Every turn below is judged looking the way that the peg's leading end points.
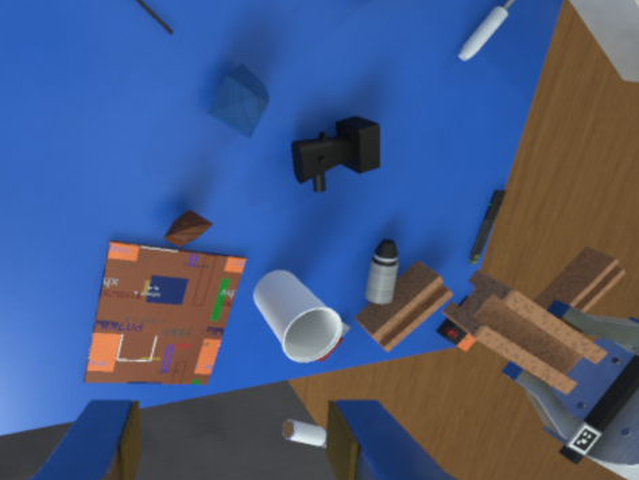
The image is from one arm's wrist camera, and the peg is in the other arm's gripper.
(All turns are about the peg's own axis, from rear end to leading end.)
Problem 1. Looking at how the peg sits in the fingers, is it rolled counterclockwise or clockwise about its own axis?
counterclockwise
